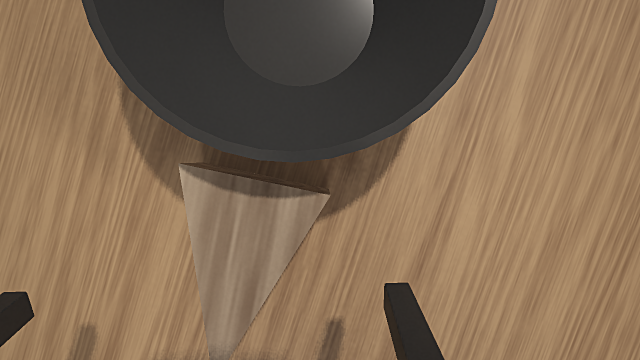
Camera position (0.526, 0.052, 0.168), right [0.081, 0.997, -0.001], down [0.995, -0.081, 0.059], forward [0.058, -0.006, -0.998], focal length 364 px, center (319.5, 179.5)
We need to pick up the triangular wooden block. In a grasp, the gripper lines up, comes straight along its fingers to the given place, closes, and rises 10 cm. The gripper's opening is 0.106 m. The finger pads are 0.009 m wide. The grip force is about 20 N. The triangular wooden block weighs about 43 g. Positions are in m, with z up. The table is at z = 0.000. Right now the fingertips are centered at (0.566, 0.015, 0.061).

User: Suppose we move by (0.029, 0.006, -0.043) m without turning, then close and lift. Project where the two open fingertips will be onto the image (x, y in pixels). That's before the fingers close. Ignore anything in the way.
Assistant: (134, 330) and (384, 324)

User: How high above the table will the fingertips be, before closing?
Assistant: 0.018 m

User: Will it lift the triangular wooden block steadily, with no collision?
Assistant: Yes
